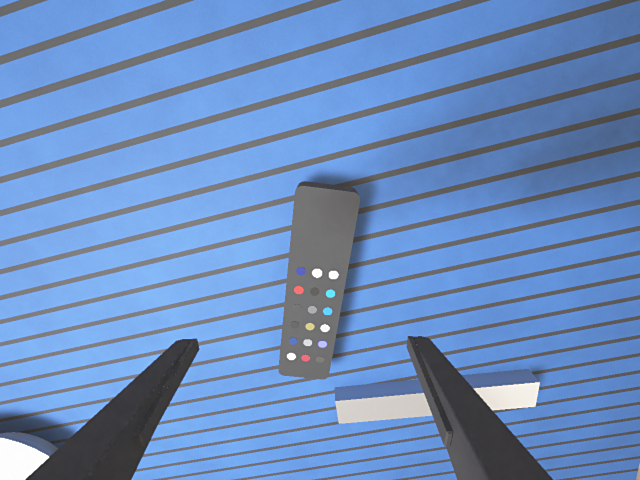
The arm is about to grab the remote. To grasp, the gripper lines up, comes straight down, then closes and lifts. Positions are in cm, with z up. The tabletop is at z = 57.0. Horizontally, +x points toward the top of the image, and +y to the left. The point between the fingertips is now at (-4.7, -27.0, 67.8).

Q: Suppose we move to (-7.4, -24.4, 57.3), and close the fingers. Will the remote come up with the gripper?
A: No.

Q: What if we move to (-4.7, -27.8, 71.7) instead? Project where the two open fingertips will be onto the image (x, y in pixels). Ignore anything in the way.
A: (171, 436) and (469, 435)

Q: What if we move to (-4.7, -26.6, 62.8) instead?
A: (226, 282) and (375, 280)

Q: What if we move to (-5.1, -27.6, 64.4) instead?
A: (236, 304) and (399, 302)

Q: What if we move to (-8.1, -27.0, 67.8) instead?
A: (210, 402) and (398, 400)

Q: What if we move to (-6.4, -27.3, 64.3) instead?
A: (233, 323) and (390, 321)

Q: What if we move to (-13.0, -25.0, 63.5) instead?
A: (213, 396) and (344, 395)

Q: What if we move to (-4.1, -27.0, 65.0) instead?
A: (219, 293) and (392, 291)
